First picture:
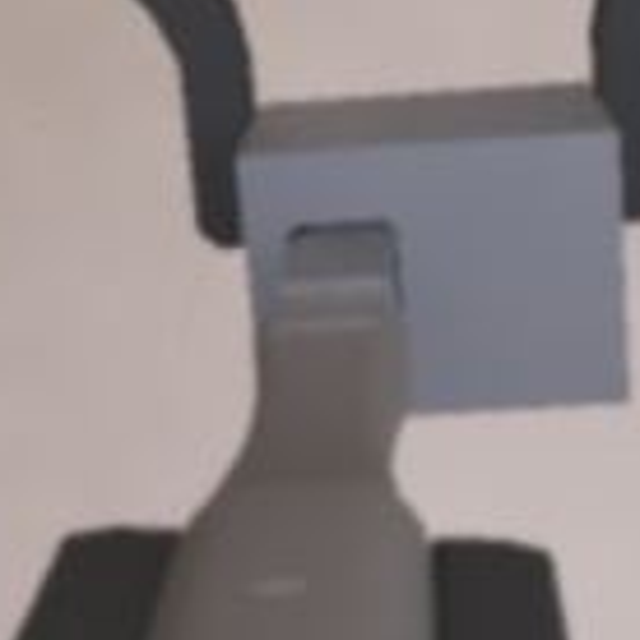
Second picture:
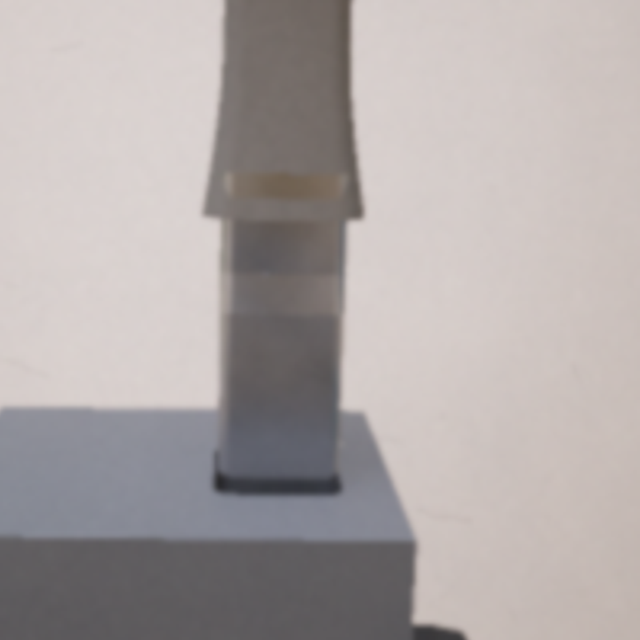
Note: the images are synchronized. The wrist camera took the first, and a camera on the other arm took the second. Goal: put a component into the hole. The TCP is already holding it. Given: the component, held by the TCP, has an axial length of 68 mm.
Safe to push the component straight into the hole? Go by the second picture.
Yes. It's lined up and straight, so slide it straight in.
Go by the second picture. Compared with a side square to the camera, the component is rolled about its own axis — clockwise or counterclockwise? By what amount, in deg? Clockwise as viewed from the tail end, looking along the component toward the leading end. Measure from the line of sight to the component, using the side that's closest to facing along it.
3° counterclockwise
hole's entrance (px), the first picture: [345, 273]
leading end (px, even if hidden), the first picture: [345, 279]
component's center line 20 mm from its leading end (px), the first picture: [330, 380]
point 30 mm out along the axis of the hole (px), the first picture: [322, 440]
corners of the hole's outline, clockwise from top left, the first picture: [287, 225], [395, 218], [403, 320], [296, 327]
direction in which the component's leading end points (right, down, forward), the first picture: [0.02, -0.17, 0.98]
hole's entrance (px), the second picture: [276, 469]
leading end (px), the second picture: [276, 457]
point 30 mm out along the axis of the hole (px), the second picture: [285, 43]
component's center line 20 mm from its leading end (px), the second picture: [282, 180]
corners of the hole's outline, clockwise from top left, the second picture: [215, 445], [331, 447], [345, 496], [212, 494]
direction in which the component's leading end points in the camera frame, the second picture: [-0.02, 0.98, 0.18]
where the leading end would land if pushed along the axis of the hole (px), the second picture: [276, 468]
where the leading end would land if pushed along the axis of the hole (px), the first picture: [345, 275]
